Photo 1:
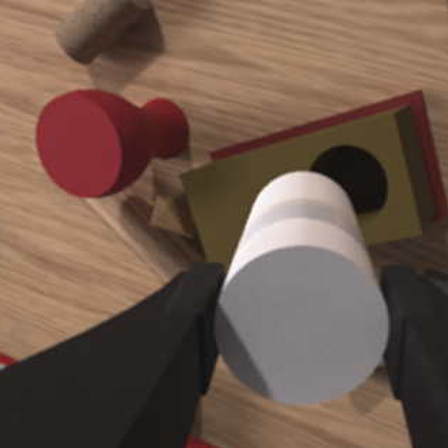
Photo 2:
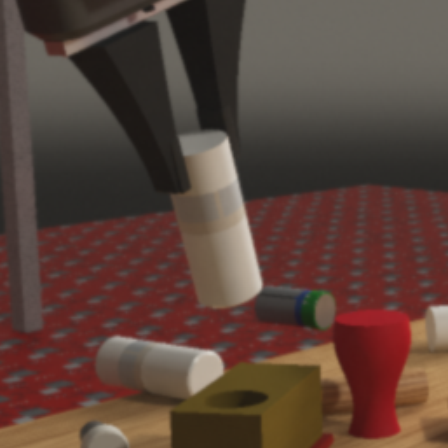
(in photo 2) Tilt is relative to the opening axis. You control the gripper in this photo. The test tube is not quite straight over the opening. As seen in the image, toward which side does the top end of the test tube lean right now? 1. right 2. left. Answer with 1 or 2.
2
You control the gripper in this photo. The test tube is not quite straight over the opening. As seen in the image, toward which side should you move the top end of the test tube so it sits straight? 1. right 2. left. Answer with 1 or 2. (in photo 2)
1
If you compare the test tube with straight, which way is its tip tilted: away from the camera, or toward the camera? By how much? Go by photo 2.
Away from the camera, 15 degrees
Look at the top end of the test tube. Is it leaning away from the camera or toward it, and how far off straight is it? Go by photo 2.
Toward the camera, 15 degrees
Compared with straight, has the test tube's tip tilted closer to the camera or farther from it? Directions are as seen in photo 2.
Farther from the camera.
